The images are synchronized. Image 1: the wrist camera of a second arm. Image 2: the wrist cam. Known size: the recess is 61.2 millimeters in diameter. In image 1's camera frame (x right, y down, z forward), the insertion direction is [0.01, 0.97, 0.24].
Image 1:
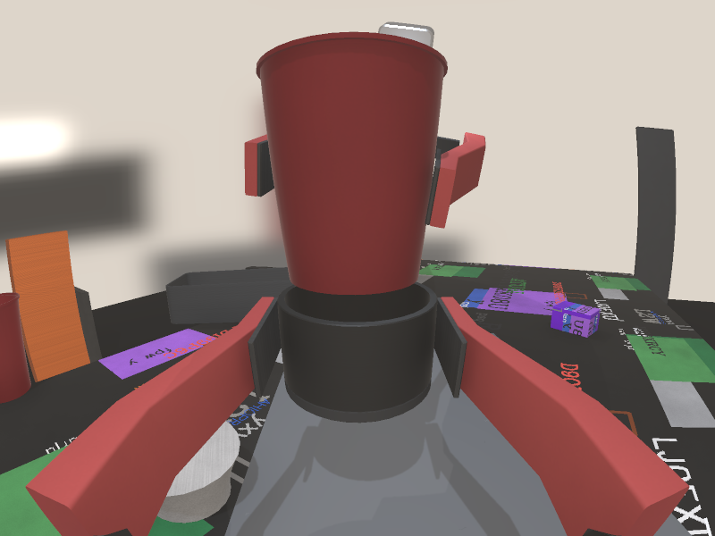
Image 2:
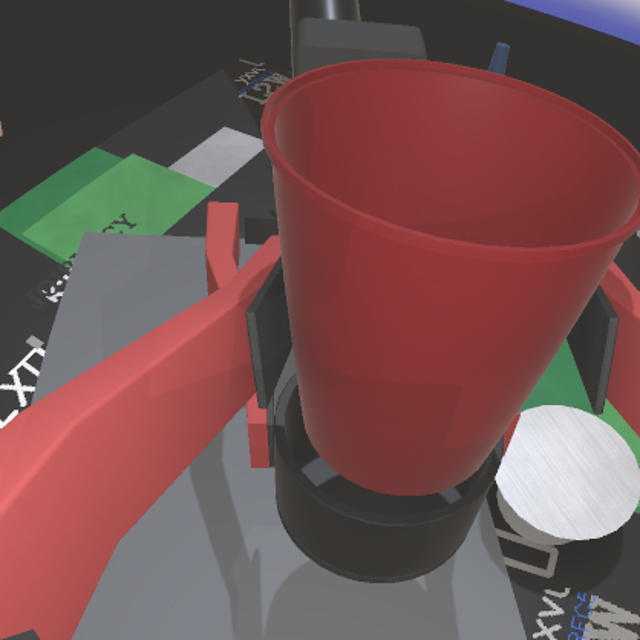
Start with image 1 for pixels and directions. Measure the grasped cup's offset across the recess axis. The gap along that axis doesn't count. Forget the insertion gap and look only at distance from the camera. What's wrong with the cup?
Too far from the camera.
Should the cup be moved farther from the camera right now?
No
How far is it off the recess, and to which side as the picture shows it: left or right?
1 mm to the left
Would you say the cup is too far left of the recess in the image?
Yes
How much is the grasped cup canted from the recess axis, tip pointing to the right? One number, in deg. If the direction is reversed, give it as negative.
0
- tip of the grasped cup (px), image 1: (354, 275)
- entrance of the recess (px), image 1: (357, 294)
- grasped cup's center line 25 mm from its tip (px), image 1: (353, 215)
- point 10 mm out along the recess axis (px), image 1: (357, 271)
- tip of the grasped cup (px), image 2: (400, 413)
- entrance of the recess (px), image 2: (390, 423)
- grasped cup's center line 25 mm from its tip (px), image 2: (414, 352)
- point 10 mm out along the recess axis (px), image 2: (395, 402)
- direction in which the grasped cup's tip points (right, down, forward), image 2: [-0.16, 0.84, 0.52]
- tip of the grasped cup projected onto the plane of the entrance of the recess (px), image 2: (396, 429)
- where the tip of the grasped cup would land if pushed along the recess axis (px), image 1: (354, 292)
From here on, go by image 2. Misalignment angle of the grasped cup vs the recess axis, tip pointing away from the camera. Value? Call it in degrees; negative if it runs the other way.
0
